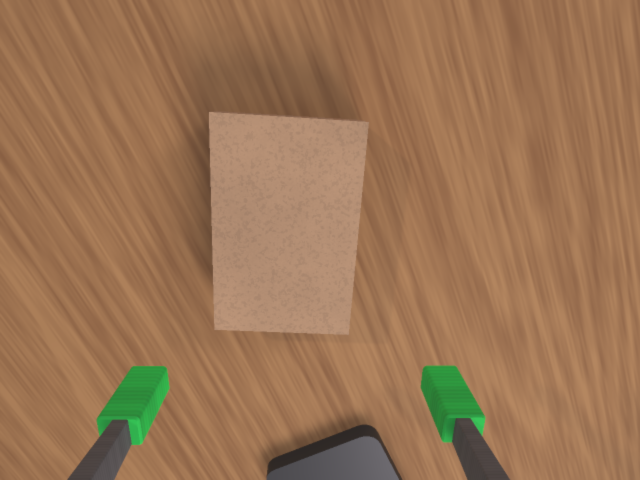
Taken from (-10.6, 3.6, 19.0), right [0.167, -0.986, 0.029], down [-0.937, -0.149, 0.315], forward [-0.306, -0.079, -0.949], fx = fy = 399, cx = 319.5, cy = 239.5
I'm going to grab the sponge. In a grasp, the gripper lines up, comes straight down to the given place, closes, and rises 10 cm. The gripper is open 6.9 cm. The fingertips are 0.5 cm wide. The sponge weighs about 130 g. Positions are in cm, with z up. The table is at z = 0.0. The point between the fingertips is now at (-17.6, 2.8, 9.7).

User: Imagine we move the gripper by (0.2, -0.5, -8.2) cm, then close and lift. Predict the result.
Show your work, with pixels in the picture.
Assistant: Open fingertips: (237, 262) and (384, 263)
Their height above the table: 1.6 cm
Way in: a finger hits the sponge at (230, 263).
Answer: A finger hits the sponge on the way in.

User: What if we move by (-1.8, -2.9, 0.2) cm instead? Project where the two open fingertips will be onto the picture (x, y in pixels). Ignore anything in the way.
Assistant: (266, 445) and (503, 443)

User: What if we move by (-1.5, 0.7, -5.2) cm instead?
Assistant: (191, 323) and (360, 324)

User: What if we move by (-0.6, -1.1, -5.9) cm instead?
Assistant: (242, 303) and (406, 304)

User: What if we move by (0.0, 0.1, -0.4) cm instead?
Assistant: (170, 368) and (414, 367)

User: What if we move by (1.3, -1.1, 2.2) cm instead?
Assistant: (187, 401) and (510, 400)

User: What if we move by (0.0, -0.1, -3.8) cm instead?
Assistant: (206, 310) and (395, 311)

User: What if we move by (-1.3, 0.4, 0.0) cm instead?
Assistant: (151, 415) and (395, 414)
